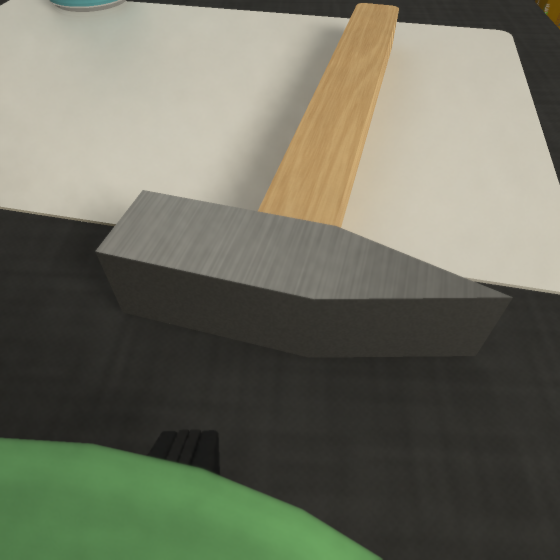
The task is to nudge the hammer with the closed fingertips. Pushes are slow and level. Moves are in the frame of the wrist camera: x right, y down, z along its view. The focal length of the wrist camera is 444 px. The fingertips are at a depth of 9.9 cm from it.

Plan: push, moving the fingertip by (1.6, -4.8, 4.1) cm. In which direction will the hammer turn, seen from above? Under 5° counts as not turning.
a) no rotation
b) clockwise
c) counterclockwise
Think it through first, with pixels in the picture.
The push goes from (191, 464) to (267, 259).
In the picture, it goes mostly up.
The center of mass is at (277, 251). Projected to the push's height, it's at (277, 231).
The push's line passes through the center of mass.
Pushing up, through the center of mass, slides it with almost no turn.
Answer: a
